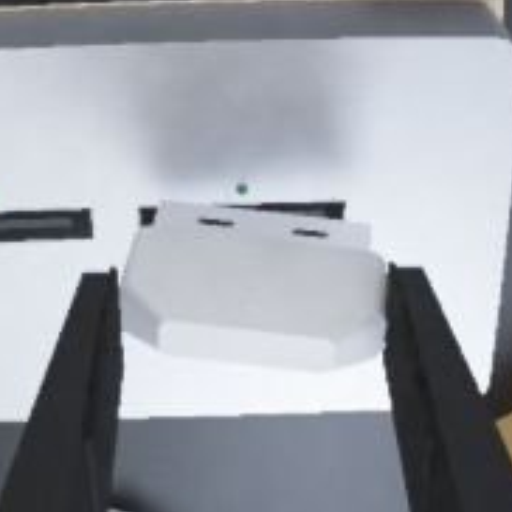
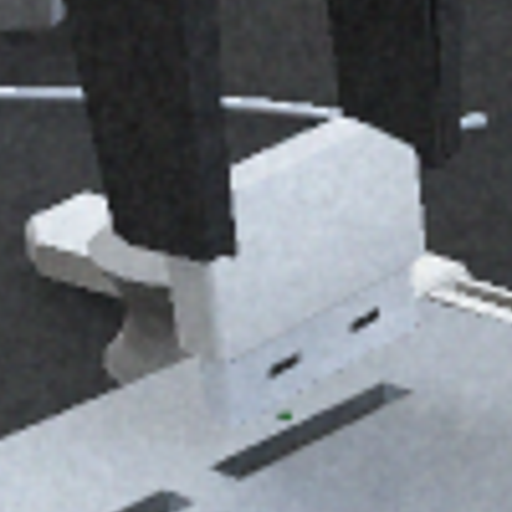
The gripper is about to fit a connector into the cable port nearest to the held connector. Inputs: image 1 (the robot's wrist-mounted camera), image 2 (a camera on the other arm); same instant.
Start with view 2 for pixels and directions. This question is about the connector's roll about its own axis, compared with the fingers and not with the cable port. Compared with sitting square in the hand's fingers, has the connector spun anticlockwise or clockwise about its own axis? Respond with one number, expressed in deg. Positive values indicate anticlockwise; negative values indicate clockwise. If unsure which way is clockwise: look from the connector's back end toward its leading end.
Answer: -5
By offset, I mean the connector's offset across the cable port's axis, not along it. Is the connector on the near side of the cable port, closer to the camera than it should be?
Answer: No
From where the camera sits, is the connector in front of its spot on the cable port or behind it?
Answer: behind
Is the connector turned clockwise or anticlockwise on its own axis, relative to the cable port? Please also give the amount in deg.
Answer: 5° clockwise
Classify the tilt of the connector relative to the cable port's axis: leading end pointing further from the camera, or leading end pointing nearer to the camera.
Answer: further
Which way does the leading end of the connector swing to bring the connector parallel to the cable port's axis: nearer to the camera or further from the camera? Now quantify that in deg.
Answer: 7° nearer
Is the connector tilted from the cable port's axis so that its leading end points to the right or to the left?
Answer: right
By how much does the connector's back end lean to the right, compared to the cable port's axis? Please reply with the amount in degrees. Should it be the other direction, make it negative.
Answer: -4
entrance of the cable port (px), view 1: (242, 218)
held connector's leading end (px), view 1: (264, 224)
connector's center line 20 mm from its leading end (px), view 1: (253, 295)
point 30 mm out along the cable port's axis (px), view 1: (250, 317)
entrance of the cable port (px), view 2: (315, 428)
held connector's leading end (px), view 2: (315, 370)
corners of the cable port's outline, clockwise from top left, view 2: (208, 467), (383, 382), (415, 392), (240, 479)
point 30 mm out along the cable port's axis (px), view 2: (303, 219)
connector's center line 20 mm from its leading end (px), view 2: (299, 240)
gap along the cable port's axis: 6.7 mm
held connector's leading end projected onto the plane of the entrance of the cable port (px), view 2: (318, 415)
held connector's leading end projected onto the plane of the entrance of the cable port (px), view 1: (262, 205)
